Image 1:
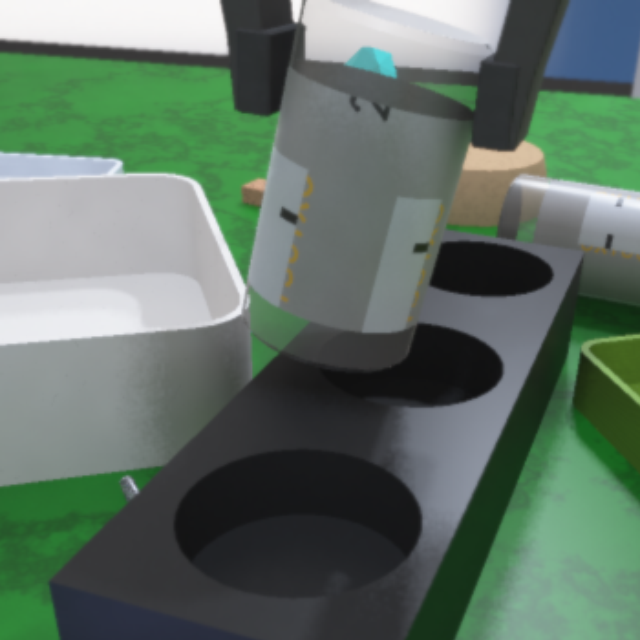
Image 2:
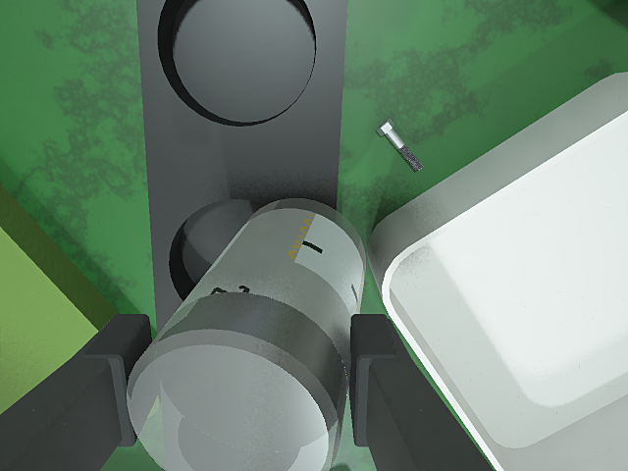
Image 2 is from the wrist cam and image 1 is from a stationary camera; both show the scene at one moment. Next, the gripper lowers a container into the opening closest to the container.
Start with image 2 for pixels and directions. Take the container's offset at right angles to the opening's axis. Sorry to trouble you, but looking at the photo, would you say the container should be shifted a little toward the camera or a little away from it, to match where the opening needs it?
away
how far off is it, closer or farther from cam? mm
closer, 9.4 mm
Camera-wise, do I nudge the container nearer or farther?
farther
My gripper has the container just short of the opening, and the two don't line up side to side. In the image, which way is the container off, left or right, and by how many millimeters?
Right, 20.8 mm
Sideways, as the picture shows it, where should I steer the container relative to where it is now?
Further left
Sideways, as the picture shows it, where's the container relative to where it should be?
Too far right
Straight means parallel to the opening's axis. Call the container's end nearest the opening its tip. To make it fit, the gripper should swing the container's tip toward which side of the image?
Left
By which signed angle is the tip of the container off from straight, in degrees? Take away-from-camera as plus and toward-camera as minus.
-8.0°
